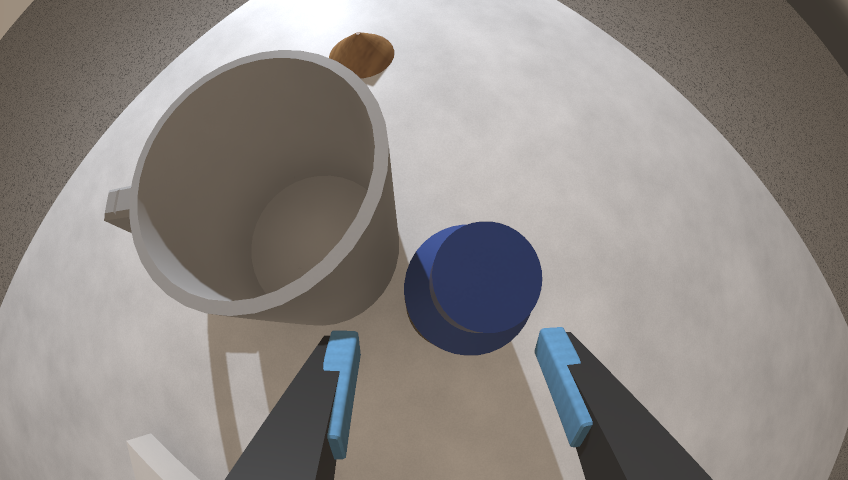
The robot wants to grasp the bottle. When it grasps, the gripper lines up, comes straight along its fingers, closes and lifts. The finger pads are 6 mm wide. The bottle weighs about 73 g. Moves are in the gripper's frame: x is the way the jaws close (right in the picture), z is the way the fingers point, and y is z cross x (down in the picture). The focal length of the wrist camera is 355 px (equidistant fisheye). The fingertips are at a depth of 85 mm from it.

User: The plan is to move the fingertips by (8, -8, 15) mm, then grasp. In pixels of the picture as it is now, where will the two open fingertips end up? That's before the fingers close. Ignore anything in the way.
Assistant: (393, 283) and (552, 282)

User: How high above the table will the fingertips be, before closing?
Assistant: 75 mm

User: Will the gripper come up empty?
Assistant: No

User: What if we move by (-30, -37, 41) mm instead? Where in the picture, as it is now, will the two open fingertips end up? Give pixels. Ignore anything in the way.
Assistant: (279, 160) and (419, 157)

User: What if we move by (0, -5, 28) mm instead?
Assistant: (369, 269) and (513, 269)
